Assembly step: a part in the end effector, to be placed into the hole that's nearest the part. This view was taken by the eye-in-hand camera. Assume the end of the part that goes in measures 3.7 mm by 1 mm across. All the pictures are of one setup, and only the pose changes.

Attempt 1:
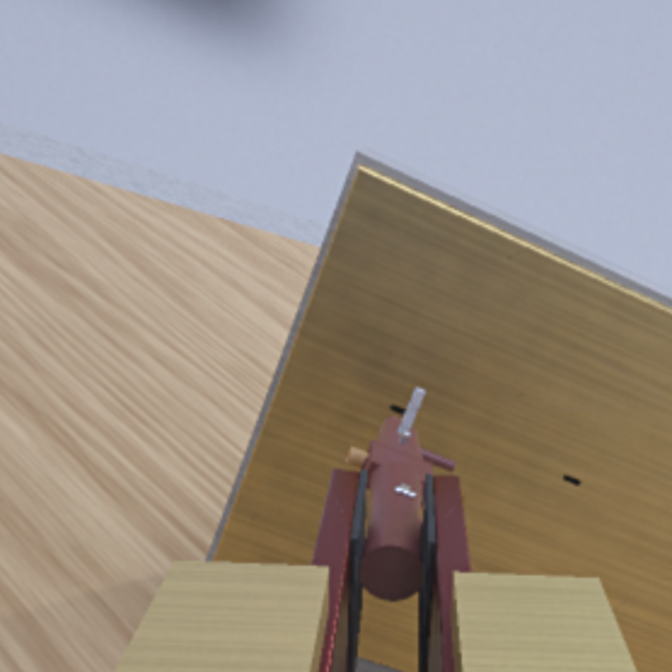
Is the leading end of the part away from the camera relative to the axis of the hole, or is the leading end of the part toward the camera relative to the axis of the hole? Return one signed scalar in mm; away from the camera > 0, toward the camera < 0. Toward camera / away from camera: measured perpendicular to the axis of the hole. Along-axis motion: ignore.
-0.1
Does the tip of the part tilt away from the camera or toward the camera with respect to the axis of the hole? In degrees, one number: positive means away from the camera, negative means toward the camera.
0
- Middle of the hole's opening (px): (399,410)
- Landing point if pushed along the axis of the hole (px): (399,409)
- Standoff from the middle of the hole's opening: 7.5 mm

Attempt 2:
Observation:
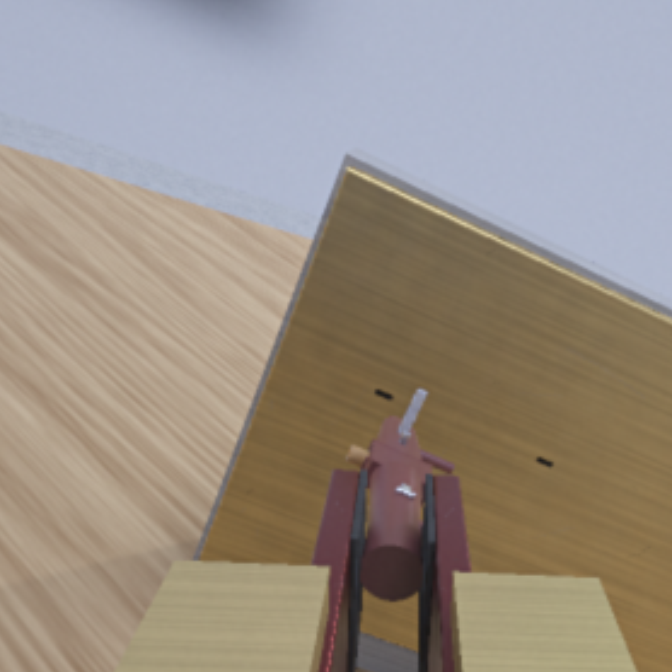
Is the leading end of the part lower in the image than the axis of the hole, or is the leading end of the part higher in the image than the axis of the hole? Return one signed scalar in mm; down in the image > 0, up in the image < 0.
-1.1
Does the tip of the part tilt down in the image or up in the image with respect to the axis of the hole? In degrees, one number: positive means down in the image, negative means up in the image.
0
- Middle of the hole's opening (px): (384,394)
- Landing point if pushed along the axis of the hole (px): (400,389)
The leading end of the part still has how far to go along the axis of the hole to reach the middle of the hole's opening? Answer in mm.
Unclear when looking along the axis: about 11 to 33 mm. A side view would help.

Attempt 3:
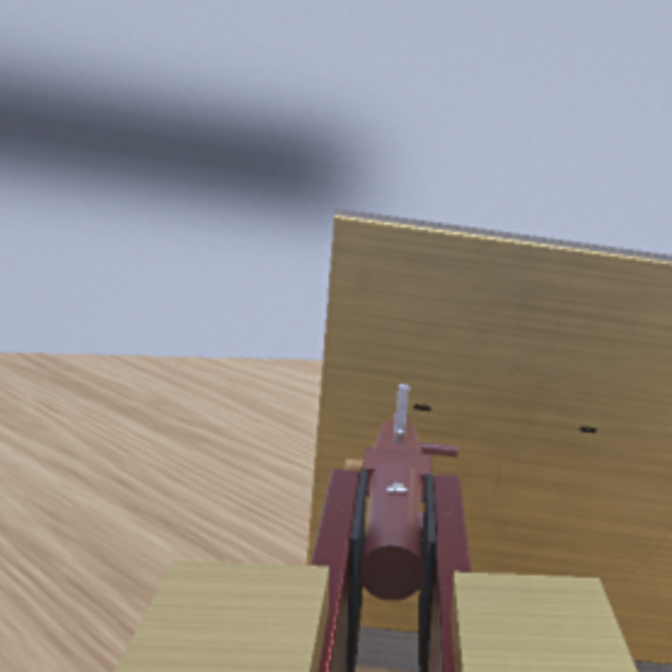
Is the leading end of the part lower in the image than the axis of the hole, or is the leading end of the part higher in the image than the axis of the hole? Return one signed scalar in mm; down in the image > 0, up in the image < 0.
-3.2
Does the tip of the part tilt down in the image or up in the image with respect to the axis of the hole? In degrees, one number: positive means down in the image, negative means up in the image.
-7
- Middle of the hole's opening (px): (422,407)
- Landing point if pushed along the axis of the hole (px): (416,393)
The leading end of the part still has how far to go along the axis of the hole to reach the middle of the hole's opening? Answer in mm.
Unclear when looking along the axis: about 24 to 47 mm. A side view would help.

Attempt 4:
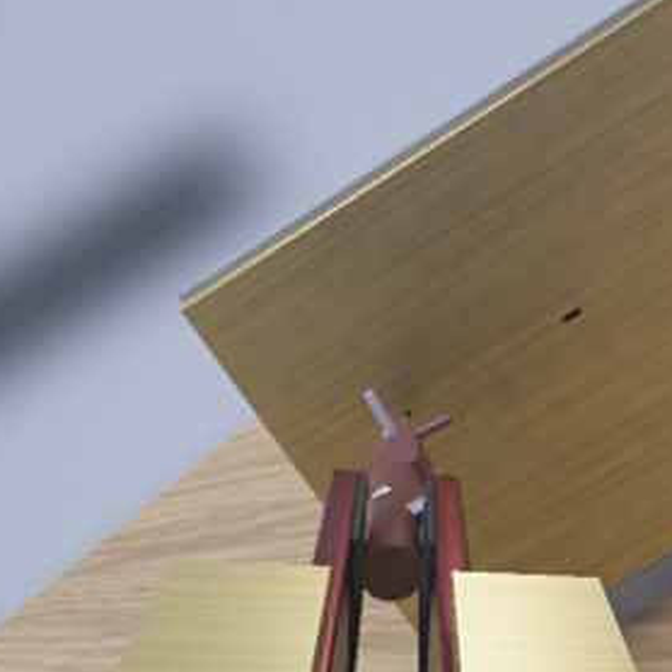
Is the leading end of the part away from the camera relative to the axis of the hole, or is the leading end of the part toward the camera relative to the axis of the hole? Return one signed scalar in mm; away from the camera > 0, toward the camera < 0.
-0.9
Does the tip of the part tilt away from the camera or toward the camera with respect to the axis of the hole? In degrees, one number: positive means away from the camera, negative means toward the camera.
0
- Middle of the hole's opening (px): (402,418)
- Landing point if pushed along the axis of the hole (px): (399,413)
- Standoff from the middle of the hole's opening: 4.8 mm

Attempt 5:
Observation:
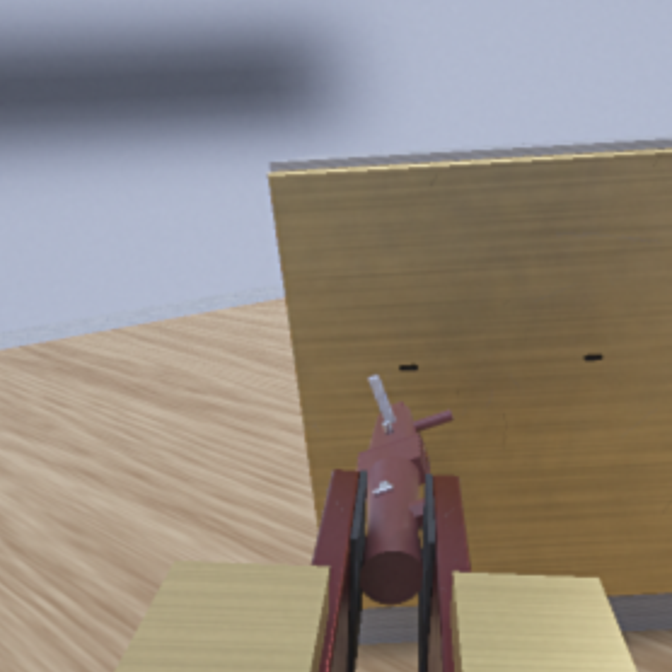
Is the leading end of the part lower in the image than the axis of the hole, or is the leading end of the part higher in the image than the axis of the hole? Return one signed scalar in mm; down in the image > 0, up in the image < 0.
2.7
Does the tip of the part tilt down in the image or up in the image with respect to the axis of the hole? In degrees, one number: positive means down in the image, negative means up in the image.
-3
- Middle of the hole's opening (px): (408,367)
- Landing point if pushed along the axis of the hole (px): (404,381)
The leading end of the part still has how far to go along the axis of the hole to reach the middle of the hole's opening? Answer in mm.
Unclear when looking along the axis: about 8 to 29 mm. A side view would help.

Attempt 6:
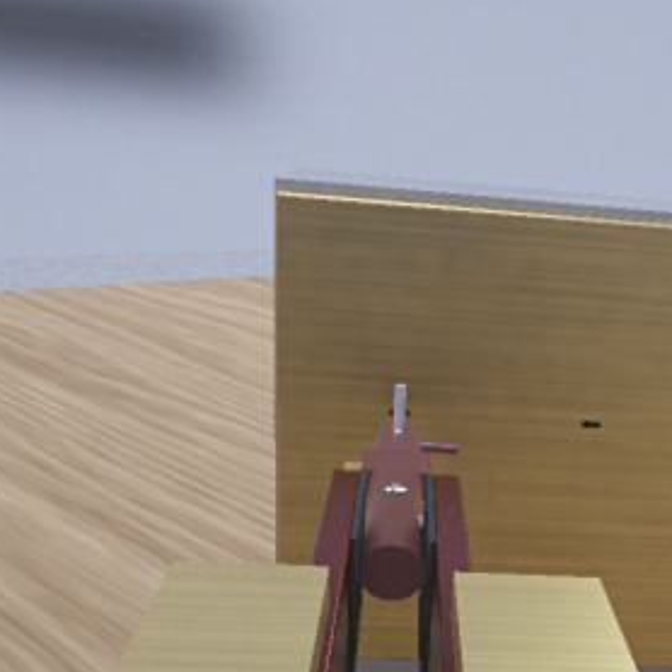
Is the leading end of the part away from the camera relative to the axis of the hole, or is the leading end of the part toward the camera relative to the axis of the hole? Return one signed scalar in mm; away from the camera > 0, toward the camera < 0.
0.0
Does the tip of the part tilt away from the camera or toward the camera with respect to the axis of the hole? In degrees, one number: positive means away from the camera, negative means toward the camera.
0
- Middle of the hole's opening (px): (399,412)
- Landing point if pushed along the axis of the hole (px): (399,412)
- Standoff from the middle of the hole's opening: 5.2 mm

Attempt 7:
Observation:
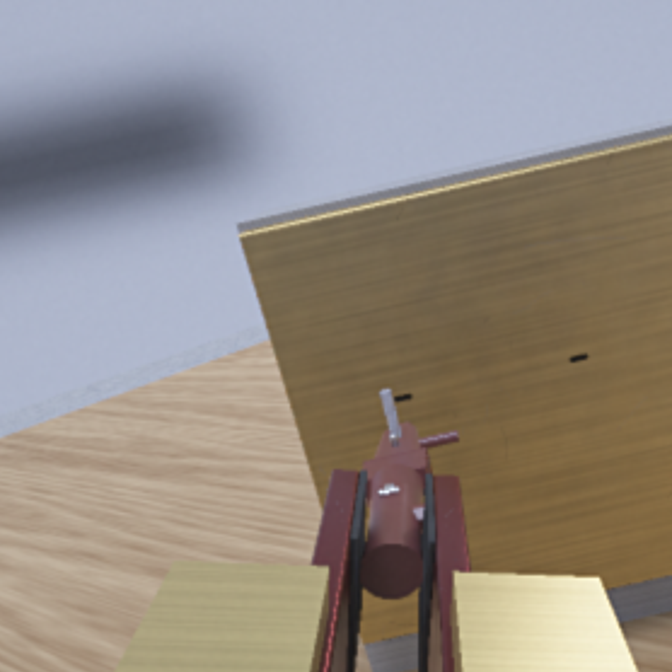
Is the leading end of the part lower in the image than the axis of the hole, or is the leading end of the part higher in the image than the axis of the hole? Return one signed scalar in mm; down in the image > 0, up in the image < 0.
-0.1
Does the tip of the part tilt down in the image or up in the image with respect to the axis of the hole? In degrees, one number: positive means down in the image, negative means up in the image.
0
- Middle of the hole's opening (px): (403,397)
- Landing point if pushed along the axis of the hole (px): (402,397)
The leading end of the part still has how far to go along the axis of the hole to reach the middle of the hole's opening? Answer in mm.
Unclear when looking along the axis: about 10 to 32 mm. A side view would help.

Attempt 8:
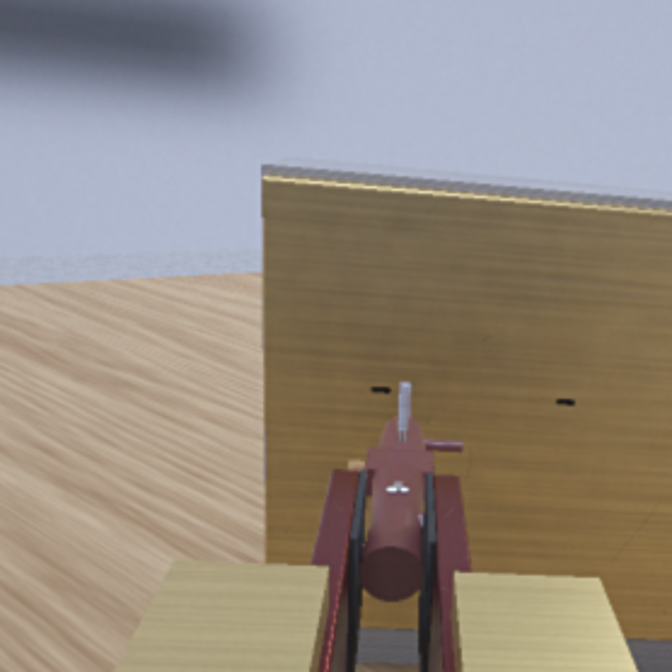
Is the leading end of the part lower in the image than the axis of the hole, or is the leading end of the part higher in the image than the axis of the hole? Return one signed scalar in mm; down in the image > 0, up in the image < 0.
1.6
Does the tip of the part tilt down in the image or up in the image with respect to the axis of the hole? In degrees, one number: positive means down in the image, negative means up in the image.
-1
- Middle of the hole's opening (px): (381,389)
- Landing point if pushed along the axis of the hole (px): (406,397)
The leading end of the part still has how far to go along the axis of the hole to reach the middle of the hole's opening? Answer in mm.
Unclear when looking along the axis: about 4 to 25 mm. A side view would help.
